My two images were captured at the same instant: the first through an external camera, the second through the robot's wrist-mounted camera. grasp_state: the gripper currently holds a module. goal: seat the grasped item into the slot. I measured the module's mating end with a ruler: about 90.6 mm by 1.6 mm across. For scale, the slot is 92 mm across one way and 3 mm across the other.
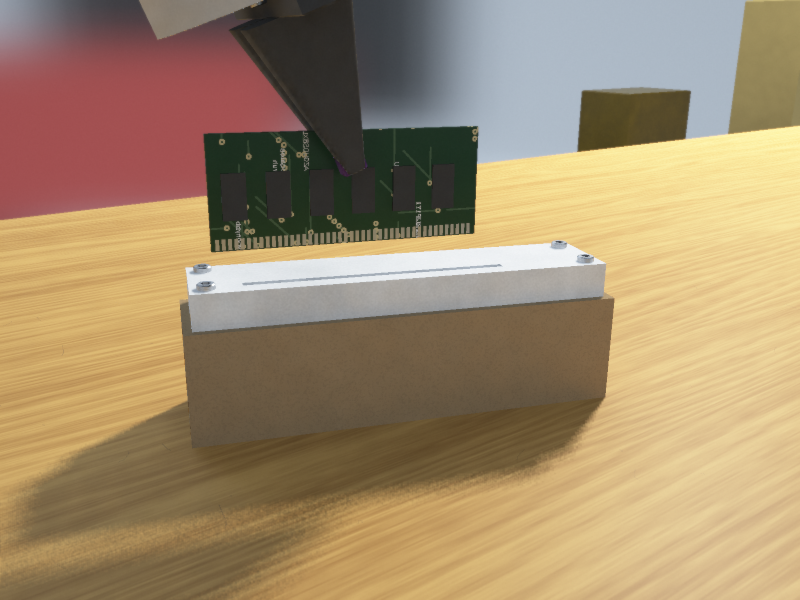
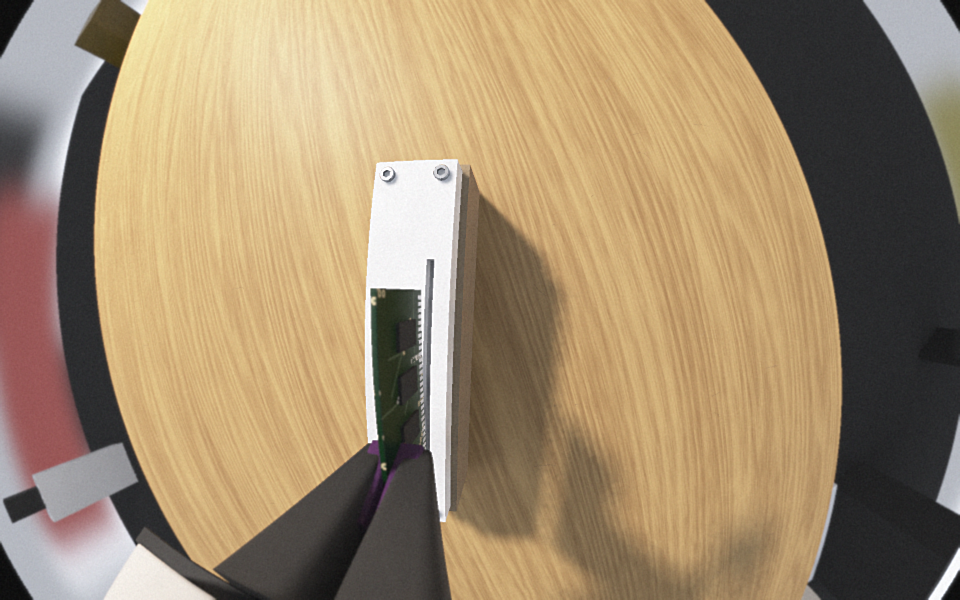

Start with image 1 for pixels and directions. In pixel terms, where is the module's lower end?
(348, 242)

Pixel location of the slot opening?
(377, 274)

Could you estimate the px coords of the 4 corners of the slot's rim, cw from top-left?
(244, 282), (497, 264), (500, 266), (245, 285)

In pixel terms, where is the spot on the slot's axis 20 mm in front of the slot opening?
(377, 217)

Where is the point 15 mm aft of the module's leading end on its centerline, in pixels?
(348, 197)

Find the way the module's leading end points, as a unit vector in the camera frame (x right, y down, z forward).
[-0.01, 0.95, 0.31]

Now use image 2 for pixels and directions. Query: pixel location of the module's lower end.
(422, 422)

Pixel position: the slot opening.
(426, 384)

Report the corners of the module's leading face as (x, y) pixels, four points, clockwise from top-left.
(416, 296), (421, 296), (432, 521), (427, 520)

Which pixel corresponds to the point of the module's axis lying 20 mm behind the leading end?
(405, 447)

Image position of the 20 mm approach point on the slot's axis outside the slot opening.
(410, 400)

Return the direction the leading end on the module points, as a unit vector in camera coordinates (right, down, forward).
[0.08, -0.02, 1.00]

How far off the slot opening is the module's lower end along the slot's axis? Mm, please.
12.5 mm

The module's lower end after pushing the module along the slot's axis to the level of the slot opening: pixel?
(431, 410)

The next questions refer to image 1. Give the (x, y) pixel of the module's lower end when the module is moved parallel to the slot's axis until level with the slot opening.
(349, 278)

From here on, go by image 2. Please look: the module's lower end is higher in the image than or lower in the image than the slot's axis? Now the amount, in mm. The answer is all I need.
10.4 mm lower

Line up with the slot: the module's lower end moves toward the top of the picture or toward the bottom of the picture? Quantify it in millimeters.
10.4 mm up

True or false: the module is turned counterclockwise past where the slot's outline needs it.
True
